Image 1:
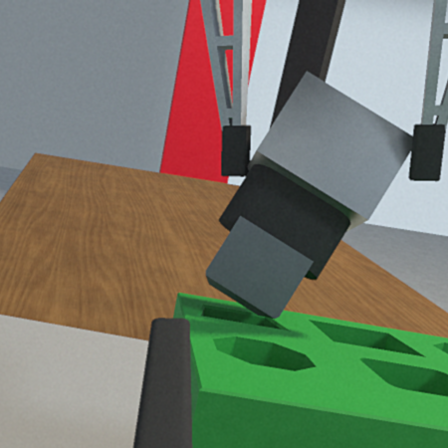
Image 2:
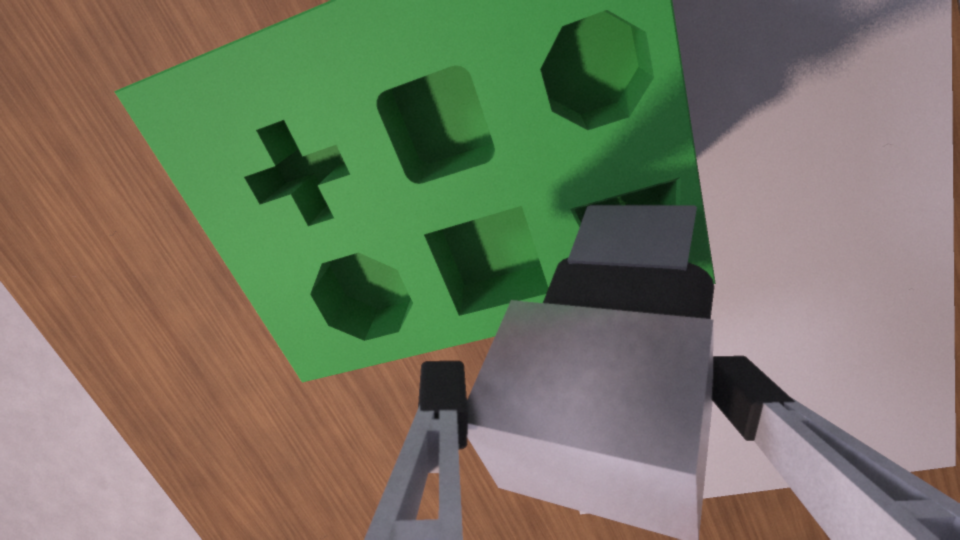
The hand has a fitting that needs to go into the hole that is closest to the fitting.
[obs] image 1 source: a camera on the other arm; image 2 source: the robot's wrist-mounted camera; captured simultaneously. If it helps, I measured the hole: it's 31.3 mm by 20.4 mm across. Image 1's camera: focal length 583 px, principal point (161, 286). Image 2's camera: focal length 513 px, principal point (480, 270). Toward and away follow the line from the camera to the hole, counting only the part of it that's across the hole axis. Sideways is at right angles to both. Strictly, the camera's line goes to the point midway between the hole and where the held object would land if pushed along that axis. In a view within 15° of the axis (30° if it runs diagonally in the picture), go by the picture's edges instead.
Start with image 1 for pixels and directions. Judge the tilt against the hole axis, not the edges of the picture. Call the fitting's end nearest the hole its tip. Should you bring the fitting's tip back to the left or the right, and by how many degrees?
The right, 20°

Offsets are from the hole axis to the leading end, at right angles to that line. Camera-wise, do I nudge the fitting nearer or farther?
farther

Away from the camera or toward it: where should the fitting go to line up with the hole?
Away from it

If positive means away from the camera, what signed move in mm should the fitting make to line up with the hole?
+1.2 mm

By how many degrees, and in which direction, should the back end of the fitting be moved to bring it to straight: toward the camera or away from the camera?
17°, toward the camera

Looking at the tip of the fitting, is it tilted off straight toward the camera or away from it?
Toward

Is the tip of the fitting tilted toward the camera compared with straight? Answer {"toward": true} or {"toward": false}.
{"toward": true}

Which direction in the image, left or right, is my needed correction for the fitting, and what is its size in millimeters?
Right, 2.3 mm
